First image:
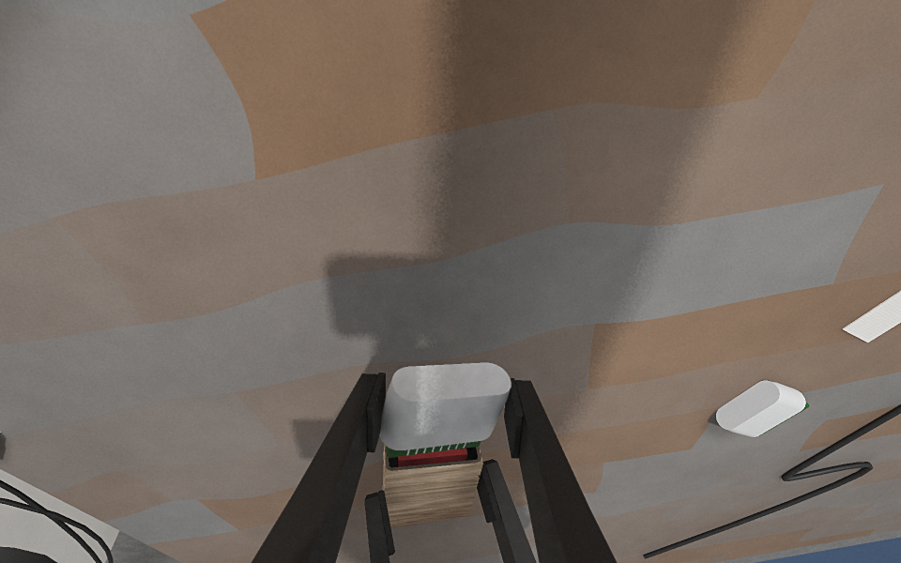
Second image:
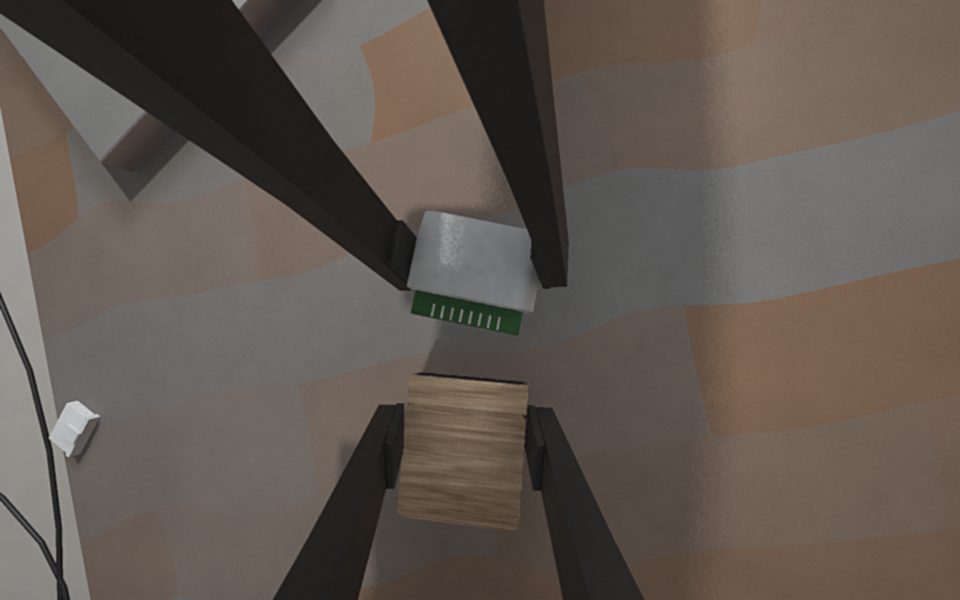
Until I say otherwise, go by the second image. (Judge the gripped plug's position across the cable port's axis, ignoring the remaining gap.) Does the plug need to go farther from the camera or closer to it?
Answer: Farther from the camera, by 5 mm.
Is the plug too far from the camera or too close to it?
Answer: Too close to the camera, by 5 mm.
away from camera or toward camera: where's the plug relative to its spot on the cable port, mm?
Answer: toward camera, 5 mm
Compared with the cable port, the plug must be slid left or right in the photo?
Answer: Right
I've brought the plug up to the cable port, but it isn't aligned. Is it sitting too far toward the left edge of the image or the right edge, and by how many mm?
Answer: The left edge, 3 mm
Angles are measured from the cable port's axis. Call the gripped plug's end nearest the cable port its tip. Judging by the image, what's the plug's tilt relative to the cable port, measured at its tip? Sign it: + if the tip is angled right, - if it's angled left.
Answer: -7°
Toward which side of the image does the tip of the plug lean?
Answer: Left
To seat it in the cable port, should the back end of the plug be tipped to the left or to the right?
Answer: left
